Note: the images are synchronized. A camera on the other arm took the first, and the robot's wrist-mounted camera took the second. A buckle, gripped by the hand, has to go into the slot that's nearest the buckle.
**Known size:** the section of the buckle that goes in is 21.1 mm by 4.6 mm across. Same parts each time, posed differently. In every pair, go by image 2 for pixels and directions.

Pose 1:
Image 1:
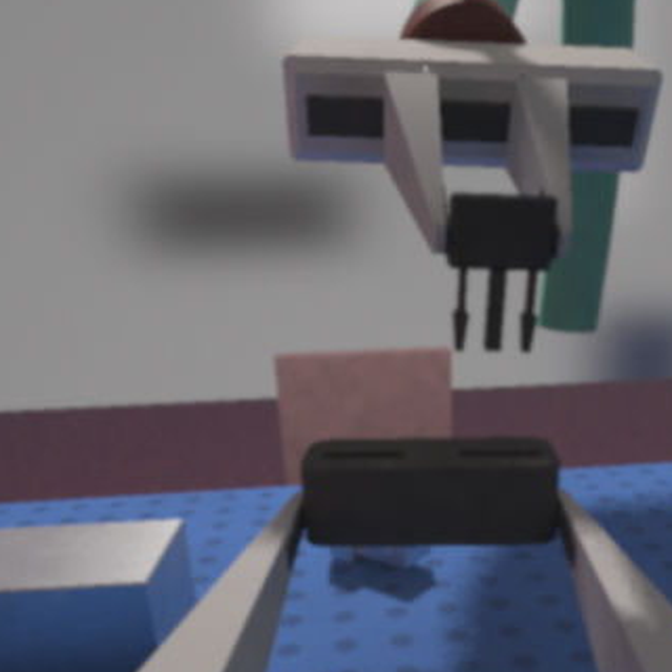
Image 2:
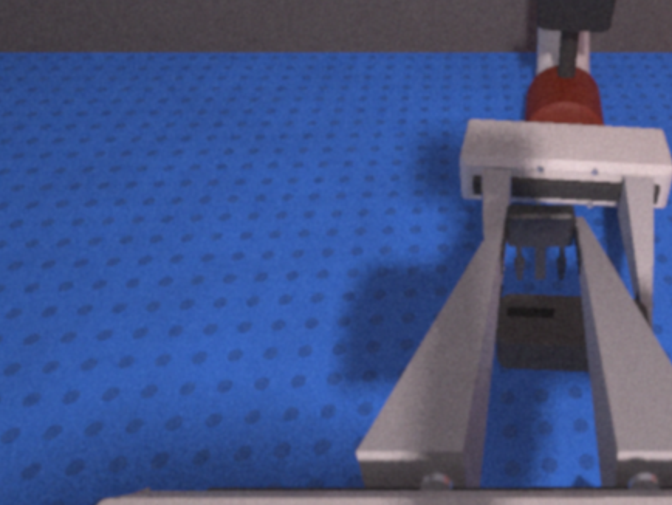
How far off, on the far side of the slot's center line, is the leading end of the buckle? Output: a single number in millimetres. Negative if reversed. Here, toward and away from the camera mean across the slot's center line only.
-1
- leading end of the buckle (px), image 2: (540, 276)
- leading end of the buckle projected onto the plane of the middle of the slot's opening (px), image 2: (537, 314)

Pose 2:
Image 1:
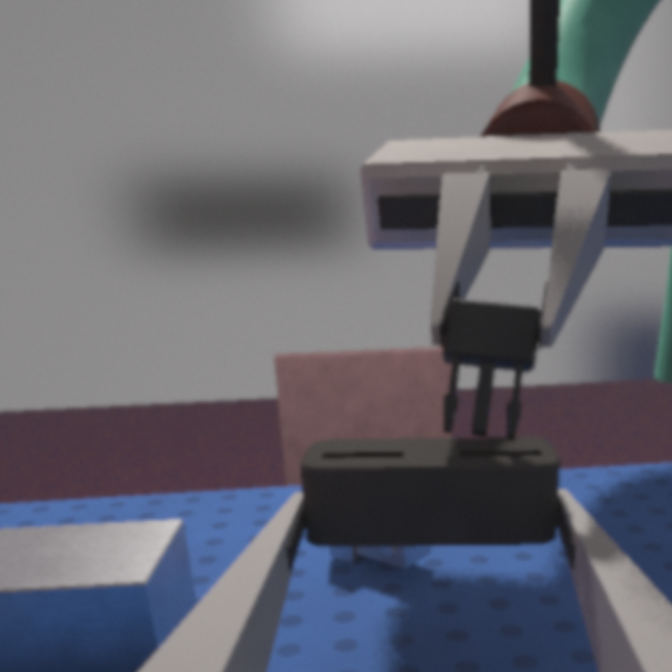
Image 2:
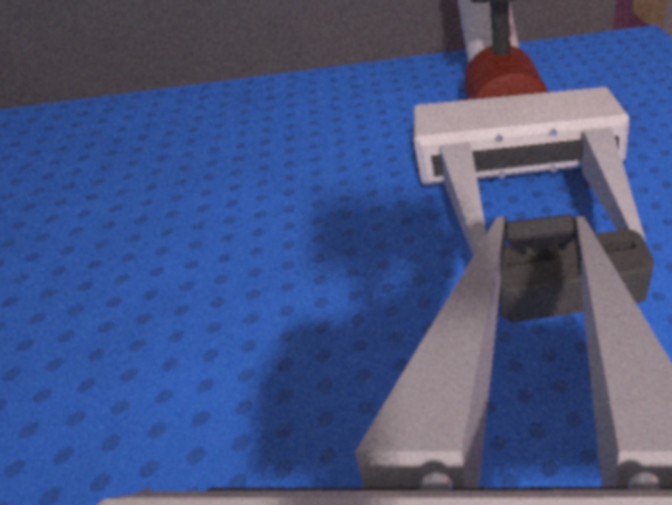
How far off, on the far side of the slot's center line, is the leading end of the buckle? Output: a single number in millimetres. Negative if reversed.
+1
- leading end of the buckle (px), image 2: (543, 247)
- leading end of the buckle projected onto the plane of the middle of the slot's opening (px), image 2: (543, 256)

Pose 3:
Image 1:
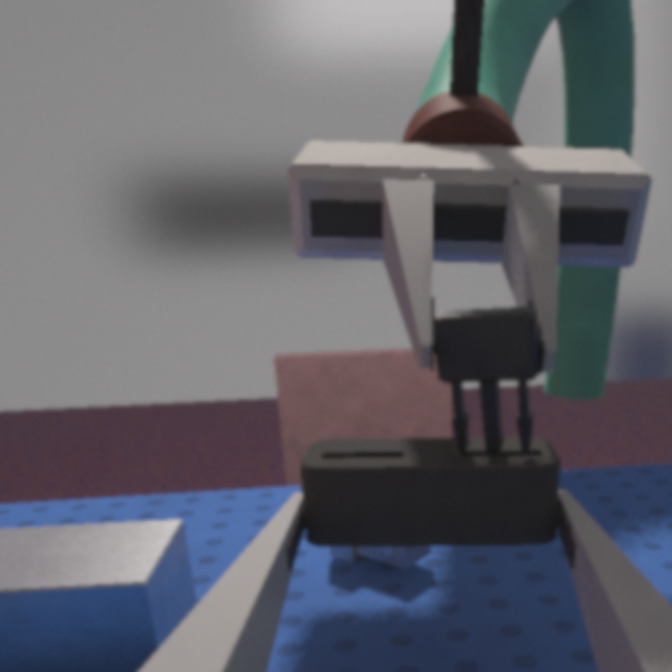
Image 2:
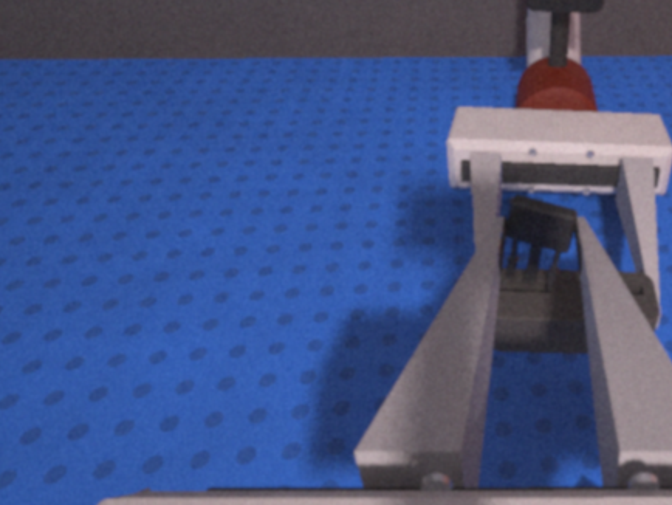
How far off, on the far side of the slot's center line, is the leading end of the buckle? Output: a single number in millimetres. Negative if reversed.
+1
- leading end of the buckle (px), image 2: (530, 281)
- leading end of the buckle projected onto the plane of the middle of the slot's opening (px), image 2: (530, 284)

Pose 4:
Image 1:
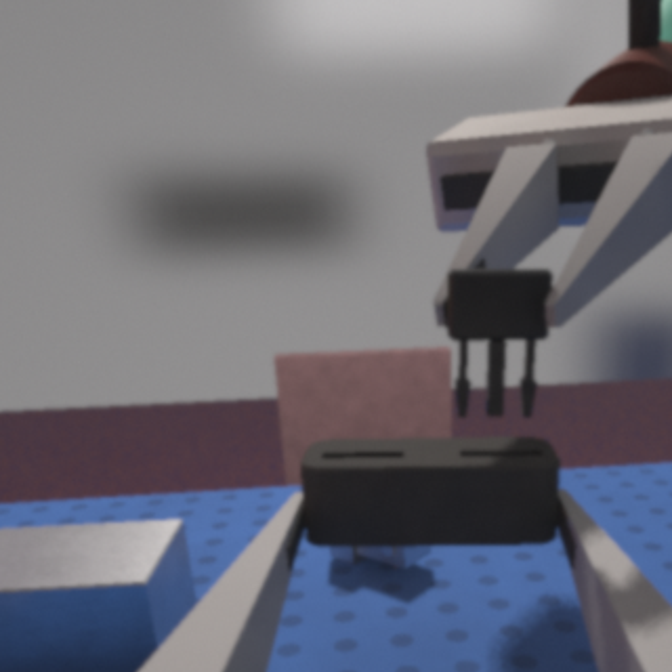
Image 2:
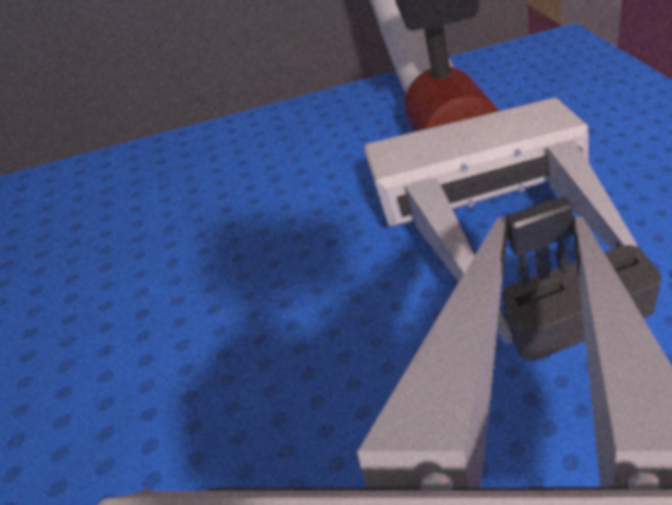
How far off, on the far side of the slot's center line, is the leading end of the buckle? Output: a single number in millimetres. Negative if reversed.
+1
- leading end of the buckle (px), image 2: (543, 276)
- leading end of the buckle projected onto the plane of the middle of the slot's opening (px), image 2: (544, 292)
